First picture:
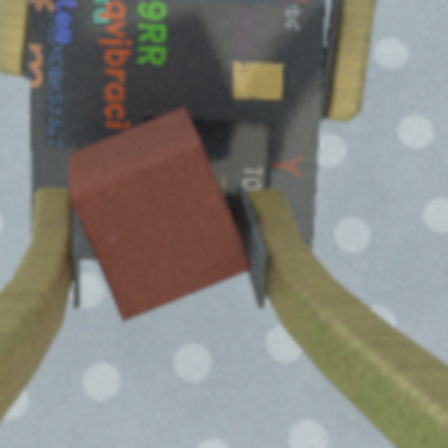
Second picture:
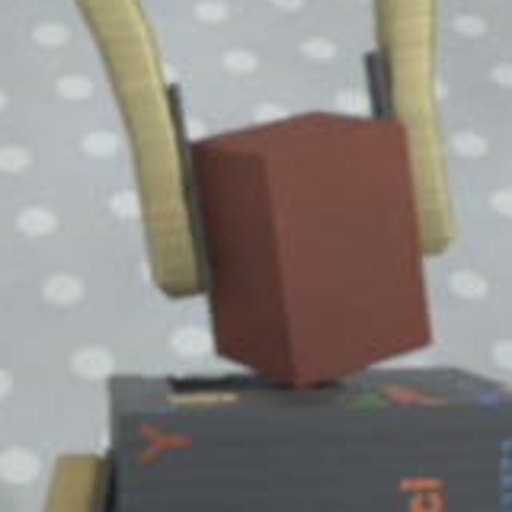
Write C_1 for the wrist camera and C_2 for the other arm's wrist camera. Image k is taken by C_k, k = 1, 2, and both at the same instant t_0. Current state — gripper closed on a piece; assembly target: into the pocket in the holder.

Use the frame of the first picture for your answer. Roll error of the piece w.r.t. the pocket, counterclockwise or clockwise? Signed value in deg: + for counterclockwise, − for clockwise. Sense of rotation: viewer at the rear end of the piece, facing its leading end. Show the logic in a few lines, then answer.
Across its leading end, its midline runs from [96, 208] to [204, 164]
Matched to the pocket, that would run from [92, 185] to [208, 187]
So it's rolled about 24° counterclockwise
Answer: 24
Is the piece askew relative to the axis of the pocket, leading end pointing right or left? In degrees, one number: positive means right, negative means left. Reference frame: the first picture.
-6
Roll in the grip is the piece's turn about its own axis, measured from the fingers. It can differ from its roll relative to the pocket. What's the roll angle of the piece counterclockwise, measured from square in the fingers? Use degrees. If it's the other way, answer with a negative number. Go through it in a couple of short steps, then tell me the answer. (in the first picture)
Across its leading end, its midline runs from [96, 208] to [204, 164]
Square in the fingers, that would run from [92, 185] to [208, 186]
So it's rolled about 23° counterclockwise
Answer: 23
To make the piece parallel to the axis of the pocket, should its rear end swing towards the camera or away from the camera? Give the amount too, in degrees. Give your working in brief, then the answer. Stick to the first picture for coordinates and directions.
Leading end at [150, 186]
20 mm back along its center line: [158, 221]
If it were straight, that would be at [136, 251]
The difference has a component of 31.4 px towards the camera
At about 6.87 px/mm, that's 31.4 / 6.87 = 4.6 mm
Its rear end leans asin(4.6 / 20) = 13° that way, so its leading end points away from the camera
Answer: away, 13 degrees
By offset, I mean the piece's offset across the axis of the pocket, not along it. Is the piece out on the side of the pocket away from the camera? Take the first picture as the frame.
Yes
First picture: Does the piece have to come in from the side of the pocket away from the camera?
Yes
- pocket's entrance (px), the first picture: [206, 178]
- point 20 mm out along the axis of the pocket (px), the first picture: [198, 242]
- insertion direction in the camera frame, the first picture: [0.14, -0.28, 0.95]
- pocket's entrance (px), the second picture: [253, 382]
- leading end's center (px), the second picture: [322, 353]
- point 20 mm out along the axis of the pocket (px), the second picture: [249, 204]
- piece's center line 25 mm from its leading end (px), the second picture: [292, 137]
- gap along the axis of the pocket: 3.1 mm
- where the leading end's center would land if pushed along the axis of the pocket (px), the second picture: [323, 380]
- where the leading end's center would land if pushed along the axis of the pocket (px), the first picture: [152, 177]
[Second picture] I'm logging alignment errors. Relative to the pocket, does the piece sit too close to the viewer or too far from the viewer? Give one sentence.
It sits too far from the viewer.
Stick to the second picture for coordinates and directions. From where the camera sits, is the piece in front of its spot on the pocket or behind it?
behind
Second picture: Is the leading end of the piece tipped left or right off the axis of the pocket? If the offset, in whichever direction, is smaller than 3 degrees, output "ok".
right
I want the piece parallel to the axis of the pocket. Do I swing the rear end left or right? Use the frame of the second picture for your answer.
right
